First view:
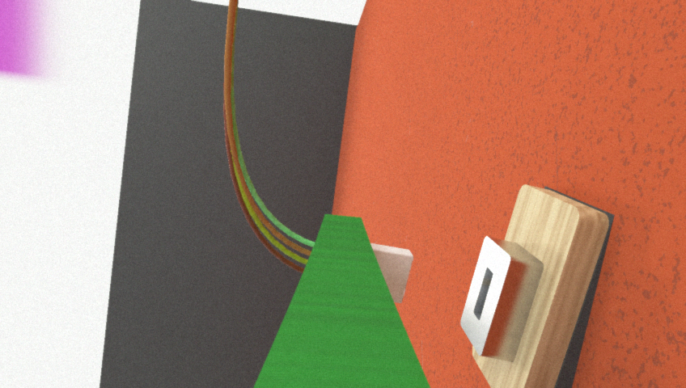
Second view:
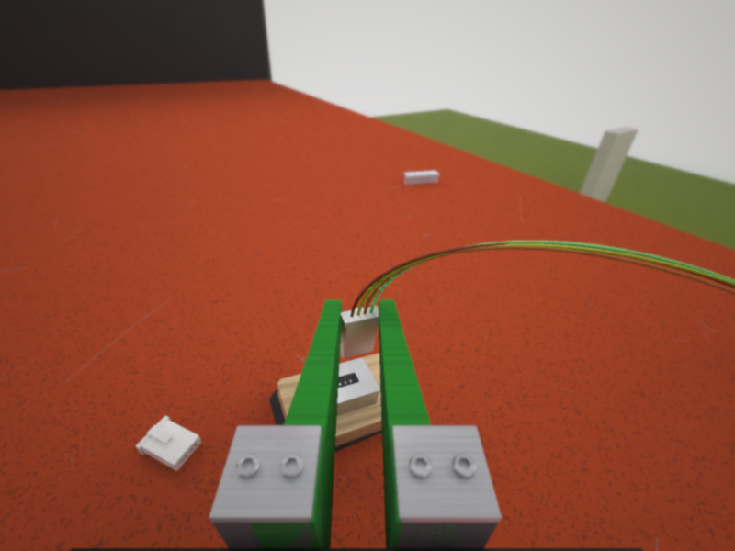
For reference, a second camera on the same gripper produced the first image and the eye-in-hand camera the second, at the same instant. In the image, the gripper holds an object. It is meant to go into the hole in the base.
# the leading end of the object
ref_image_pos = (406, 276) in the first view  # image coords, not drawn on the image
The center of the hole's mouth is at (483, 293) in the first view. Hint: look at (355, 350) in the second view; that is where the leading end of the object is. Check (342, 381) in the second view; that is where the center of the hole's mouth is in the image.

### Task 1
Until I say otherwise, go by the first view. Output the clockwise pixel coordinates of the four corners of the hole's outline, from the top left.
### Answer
(486, 265), (493, 273), (479, 321), (473, 312)
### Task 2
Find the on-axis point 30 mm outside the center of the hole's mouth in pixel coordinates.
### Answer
(374, 271)
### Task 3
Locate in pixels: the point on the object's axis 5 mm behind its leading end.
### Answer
(387, 273)
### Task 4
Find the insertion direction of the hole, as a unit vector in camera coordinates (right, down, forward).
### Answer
[0.97, 0.21, 0.09]
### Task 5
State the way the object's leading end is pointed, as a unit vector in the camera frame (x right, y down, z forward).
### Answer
[0.97, 0.18, 0.14]
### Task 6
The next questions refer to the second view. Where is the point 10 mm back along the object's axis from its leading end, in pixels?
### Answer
(358, 332)
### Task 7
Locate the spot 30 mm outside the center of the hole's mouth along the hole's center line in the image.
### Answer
(349, 329)
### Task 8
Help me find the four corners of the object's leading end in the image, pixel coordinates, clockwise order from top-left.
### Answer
(338, 349), (368, 342), (373, 351), (342, 359)
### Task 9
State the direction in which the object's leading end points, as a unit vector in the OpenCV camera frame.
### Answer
[-0.12, 0.80, 0.59]
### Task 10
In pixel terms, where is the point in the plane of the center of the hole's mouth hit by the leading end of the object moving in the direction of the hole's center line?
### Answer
(350, 387)
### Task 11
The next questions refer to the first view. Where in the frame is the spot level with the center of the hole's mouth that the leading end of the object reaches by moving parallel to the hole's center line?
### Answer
(490, 293)
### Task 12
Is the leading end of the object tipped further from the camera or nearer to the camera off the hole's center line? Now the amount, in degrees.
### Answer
3 degrees further
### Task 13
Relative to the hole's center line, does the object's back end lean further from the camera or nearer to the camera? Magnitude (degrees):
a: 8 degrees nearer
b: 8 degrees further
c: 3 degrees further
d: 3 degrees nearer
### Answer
d
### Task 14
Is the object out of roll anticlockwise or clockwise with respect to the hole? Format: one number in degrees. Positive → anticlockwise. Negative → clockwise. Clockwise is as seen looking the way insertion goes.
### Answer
-2
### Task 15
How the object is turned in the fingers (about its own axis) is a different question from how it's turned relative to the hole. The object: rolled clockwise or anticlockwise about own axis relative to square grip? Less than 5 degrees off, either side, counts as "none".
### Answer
Anticlockwise
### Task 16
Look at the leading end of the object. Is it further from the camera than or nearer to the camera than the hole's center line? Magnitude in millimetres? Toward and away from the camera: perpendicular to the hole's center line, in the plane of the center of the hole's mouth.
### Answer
4.8 mm nearer
